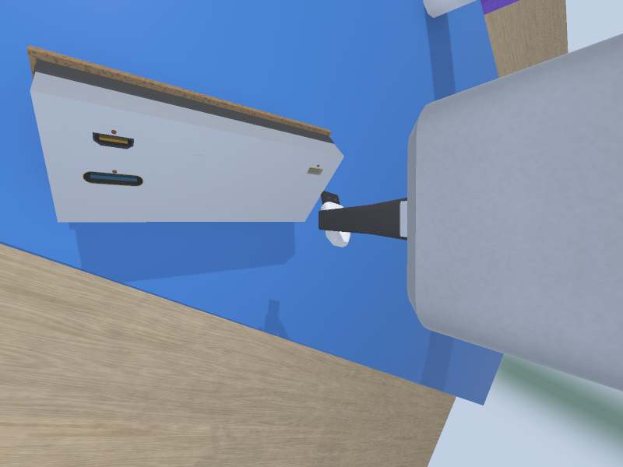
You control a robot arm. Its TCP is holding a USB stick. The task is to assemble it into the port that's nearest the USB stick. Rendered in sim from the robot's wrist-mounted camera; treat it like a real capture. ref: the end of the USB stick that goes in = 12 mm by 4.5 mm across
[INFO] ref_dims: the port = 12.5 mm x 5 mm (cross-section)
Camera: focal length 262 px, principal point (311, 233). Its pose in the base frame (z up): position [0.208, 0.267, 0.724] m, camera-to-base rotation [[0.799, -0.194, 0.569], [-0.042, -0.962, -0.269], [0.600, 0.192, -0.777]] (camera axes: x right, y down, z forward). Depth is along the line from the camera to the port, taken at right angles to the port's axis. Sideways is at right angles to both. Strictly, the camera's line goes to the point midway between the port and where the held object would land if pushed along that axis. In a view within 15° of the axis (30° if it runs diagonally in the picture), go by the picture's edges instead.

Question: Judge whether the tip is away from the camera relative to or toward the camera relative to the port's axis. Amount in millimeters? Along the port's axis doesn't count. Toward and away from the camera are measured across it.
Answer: 8.1 mm toward
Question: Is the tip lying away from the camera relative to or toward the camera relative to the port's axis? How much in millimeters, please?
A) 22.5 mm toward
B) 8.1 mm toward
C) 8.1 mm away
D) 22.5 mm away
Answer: B
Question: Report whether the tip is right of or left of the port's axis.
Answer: Left
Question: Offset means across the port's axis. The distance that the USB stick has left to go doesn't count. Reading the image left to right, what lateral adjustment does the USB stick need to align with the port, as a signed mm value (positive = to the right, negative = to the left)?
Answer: +1.2 mm
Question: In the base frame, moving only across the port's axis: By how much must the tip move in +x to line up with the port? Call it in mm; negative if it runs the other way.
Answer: 6.7
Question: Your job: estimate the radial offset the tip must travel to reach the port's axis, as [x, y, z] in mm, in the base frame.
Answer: [6.7, -4.1, -2.2]
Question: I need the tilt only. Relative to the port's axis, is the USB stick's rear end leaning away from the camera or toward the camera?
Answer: Toward
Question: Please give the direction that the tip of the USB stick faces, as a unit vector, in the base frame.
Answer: [0.39, 0.62, -0.68]
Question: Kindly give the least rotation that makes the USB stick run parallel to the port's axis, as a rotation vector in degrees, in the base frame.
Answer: [-5, 14, 10]
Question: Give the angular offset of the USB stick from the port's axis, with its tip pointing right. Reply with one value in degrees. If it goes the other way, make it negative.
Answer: 15
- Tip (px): (329, 194)
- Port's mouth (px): (315, 171)
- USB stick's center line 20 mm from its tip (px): (334, 216)
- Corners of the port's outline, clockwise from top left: (310, 167), (322, 169), (319, 174), (307, 173)
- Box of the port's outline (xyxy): [307, 167, 322, 174]
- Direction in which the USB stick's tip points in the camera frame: [-0.12, -0.80, 0.59]
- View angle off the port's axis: 48 degrees
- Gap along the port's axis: 32.5 mm
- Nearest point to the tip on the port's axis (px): (334, 199)
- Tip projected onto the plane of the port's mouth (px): (309, 166)
